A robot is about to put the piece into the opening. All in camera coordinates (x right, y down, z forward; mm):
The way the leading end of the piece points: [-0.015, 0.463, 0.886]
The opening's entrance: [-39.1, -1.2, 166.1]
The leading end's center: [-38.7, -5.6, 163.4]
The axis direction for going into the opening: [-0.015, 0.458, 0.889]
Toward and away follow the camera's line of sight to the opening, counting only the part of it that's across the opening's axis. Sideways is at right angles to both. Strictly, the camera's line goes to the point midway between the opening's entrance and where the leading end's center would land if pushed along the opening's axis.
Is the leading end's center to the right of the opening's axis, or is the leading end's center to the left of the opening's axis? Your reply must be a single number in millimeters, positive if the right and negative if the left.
1.4
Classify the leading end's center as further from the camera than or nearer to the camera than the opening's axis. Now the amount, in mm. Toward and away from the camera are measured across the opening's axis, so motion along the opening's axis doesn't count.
2.3 mm further
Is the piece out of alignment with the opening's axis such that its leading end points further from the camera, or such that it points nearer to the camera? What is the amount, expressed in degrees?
0 deg
